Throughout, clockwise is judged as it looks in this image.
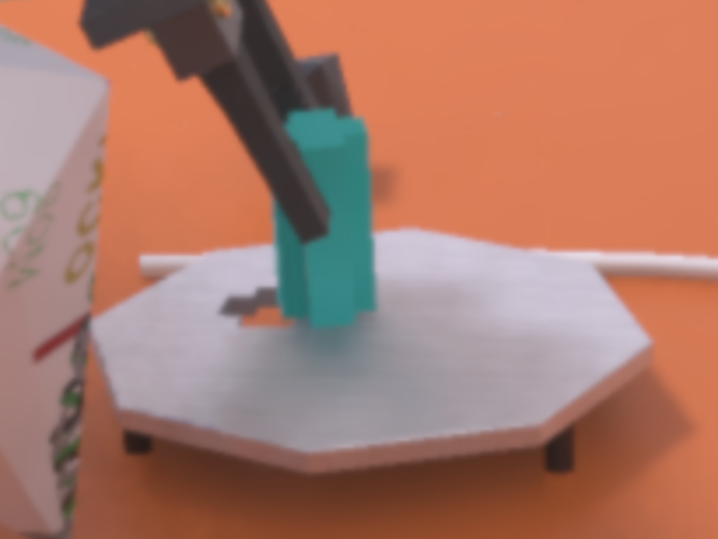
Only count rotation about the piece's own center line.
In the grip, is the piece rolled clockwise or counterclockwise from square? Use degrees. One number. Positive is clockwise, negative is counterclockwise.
-9
